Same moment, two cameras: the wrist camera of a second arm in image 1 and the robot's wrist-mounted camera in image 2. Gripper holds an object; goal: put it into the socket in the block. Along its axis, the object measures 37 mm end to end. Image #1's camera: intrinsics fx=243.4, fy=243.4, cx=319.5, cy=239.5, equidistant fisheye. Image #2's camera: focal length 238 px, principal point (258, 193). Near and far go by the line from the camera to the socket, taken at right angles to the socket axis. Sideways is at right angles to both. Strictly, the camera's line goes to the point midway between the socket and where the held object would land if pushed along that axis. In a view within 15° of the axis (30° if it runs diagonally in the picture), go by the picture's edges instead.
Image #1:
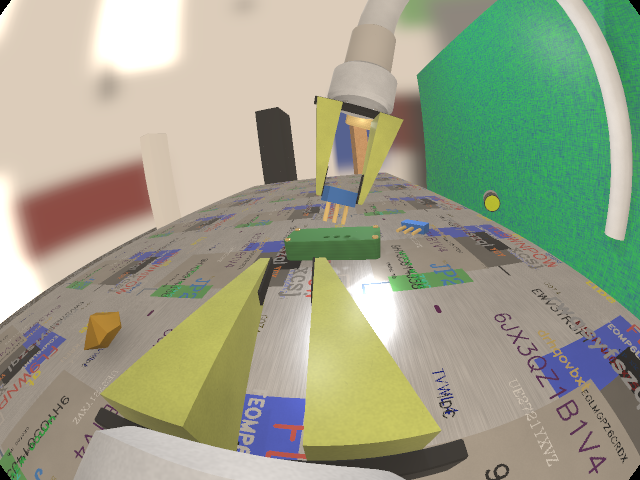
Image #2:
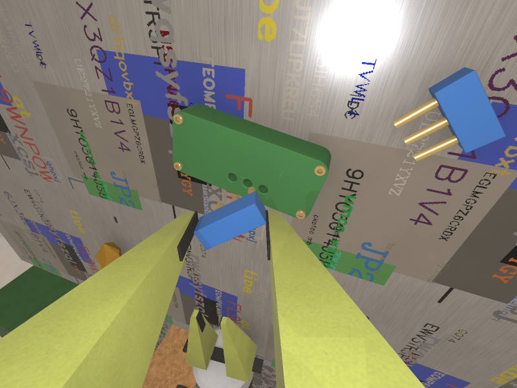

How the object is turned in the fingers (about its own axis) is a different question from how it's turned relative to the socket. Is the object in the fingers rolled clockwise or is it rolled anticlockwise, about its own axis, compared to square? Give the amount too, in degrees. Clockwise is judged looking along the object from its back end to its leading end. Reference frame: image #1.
Anticlockwise, 26°
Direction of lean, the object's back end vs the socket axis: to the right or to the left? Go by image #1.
Right
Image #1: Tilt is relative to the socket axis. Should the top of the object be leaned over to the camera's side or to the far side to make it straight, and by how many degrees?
To the camera's side, 10 degrees.
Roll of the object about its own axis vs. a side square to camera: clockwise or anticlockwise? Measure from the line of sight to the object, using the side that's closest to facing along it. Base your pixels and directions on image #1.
Anticlockwise
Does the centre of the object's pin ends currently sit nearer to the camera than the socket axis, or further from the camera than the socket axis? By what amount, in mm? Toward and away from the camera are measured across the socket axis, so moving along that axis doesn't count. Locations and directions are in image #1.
Nearer, 1 mm
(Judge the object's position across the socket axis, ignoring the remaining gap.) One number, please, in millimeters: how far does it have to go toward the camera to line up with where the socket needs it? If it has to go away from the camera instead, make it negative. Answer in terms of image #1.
-1 mm
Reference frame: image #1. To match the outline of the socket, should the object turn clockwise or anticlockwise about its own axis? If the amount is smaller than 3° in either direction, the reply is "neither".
Clockwise
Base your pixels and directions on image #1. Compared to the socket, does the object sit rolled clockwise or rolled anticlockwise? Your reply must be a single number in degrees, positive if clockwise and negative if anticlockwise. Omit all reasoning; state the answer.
-42
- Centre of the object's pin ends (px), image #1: (333, 222)
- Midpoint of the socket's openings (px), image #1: (336, 236)
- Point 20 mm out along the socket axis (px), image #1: (335, 219)
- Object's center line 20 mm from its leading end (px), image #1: (338, 204)
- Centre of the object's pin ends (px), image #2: (235, 197)
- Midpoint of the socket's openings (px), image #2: (247, 183)
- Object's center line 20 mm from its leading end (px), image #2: (232, 212)
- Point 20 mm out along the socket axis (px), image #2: (236, 198)
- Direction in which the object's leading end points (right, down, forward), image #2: [0.00, -0.42, 0.91]
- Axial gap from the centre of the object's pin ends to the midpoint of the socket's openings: 17 mm
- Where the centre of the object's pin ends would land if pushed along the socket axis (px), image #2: (245, 184)
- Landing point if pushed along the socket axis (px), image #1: (335, 237)
